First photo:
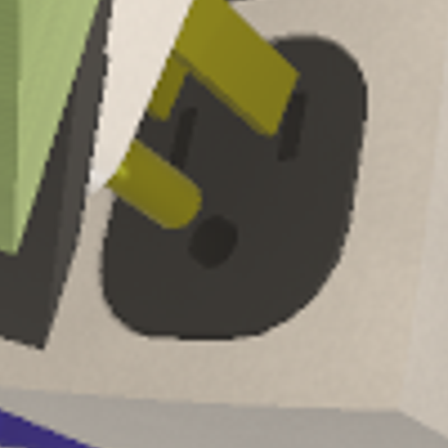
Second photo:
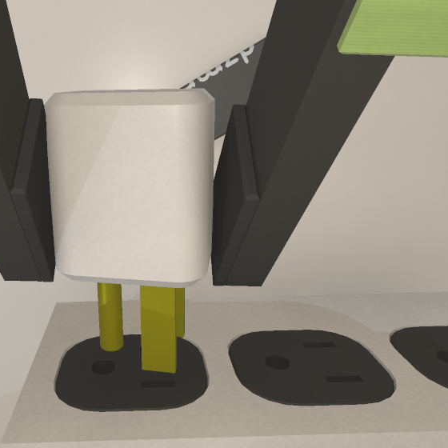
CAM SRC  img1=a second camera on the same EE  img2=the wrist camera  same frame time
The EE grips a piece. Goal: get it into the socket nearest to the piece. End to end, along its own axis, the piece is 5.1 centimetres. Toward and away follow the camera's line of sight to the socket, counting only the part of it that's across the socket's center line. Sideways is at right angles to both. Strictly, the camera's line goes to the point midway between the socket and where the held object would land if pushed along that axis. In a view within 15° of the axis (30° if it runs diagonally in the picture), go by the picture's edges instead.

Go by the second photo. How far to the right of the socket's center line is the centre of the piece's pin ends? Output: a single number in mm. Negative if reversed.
2

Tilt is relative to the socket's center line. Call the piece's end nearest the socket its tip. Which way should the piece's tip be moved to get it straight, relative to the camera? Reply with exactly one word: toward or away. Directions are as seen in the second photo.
toward

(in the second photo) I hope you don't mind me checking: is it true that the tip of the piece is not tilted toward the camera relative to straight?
Yes

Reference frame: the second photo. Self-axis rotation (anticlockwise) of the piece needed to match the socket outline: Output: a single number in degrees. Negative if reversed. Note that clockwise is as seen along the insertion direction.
13
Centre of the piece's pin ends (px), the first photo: (205, 148)
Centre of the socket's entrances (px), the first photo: (225, 182)
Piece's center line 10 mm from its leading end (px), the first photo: (143, 97)
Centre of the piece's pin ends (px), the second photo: (139, 349)
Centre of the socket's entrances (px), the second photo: (131, 366)
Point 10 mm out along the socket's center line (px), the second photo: (130, 321)
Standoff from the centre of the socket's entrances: 4 mm
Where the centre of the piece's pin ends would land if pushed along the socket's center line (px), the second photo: (140, 366)
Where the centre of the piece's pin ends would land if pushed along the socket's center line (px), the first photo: (228, 165)

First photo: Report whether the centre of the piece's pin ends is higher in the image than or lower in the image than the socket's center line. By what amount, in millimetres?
Higher, 1 mm

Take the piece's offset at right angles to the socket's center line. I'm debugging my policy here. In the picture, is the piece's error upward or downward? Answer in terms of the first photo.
Upward

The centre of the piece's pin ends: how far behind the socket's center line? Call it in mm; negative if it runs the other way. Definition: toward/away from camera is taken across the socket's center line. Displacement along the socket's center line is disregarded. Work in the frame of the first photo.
1

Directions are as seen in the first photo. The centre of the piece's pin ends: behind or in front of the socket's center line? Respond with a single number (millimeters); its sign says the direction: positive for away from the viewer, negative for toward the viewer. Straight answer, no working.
1
